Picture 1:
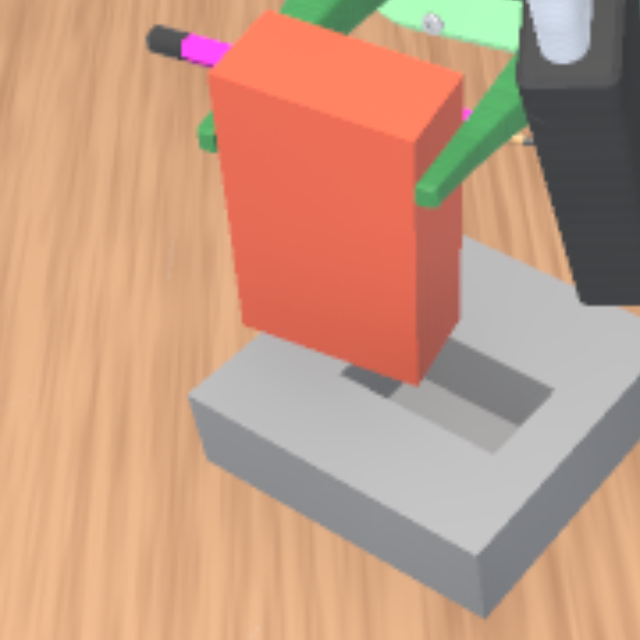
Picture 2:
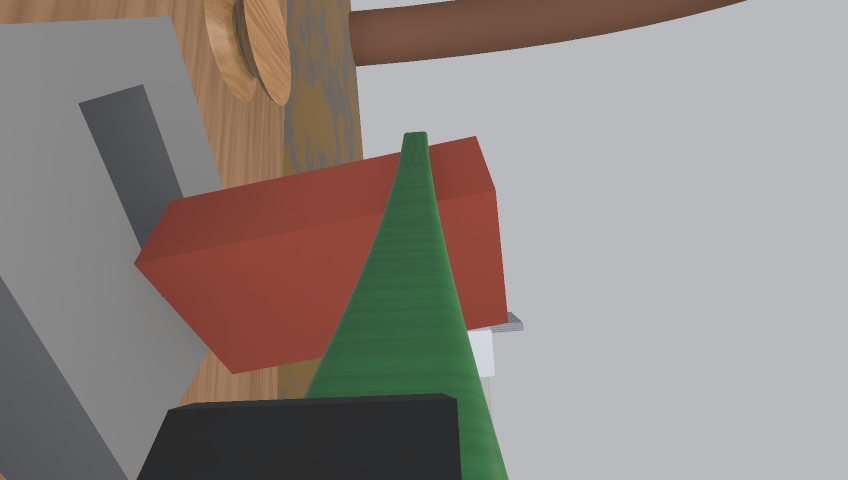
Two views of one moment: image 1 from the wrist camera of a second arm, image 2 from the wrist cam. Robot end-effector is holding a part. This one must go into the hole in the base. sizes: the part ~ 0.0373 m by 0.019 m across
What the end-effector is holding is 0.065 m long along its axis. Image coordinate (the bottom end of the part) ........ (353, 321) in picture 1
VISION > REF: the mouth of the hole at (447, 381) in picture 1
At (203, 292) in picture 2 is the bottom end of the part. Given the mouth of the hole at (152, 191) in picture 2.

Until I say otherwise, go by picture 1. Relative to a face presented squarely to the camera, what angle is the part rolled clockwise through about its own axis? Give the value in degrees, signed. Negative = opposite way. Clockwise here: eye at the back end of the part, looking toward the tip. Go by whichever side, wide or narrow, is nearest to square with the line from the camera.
30
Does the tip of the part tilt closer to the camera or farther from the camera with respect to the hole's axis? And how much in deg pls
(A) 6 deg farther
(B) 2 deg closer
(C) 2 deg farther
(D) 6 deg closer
A
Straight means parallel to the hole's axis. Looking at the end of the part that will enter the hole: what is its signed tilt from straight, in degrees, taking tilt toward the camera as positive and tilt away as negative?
-6°
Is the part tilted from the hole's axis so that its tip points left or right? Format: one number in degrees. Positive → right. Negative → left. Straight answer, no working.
-5
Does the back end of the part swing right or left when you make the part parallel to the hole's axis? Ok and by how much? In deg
5 deg left
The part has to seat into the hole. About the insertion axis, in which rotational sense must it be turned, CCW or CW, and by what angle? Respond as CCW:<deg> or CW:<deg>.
CW:13
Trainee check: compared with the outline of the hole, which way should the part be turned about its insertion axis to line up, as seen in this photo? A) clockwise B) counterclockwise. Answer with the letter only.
A
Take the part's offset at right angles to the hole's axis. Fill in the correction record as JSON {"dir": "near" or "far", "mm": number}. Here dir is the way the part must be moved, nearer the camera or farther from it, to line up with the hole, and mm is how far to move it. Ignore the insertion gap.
{"dir": "near", "mm": 18.0}
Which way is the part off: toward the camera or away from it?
Away from the camera, 18.0 mm.
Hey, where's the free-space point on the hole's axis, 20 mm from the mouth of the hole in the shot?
(437, 308)
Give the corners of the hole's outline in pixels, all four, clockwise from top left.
(339, 373), (405, 314), (555, 389), (493, 455)
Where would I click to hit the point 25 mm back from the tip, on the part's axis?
(347, 235)
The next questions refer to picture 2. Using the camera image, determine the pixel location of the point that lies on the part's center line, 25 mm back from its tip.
(311, 270)
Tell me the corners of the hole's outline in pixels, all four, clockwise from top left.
(78, 103), (142, 84), (202, 249), (162, 297)
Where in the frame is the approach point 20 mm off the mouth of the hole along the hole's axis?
(253, 183)
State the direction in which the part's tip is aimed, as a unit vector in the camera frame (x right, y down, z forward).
[-0.98, 0.20, 0.06]
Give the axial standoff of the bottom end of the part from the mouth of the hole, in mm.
2.8
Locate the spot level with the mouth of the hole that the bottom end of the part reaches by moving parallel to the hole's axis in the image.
(190, 293)
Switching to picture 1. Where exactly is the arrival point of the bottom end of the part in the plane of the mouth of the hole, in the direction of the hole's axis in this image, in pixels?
(355, 331)
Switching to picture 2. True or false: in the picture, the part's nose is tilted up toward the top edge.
False
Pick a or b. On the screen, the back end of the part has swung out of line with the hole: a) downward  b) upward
b
